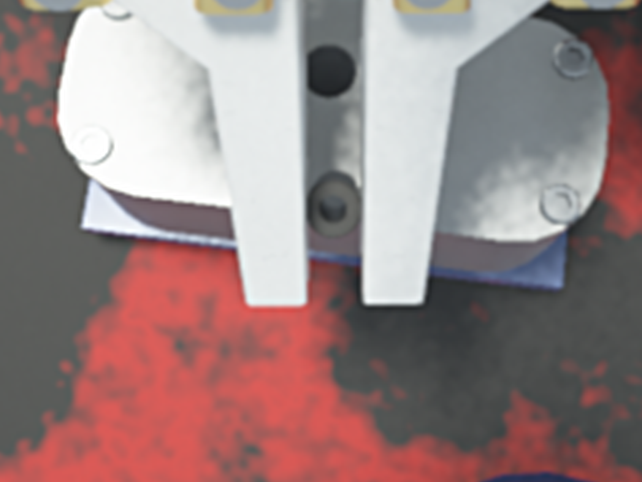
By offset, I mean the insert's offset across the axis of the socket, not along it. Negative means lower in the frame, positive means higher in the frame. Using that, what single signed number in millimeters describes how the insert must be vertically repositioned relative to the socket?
+18.0 mm
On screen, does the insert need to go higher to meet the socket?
Yes
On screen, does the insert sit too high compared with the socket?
No
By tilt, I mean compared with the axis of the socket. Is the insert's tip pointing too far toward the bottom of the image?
No
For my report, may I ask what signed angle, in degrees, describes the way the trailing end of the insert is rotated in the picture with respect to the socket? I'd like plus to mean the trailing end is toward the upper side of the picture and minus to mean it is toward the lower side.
-15.9°
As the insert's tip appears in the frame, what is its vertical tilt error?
Tip tilted up
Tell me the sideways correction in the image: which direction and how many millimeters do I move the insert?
Left, 1.1 mm
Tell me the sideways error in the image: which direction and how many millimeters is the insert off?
Right, 1.1 mm
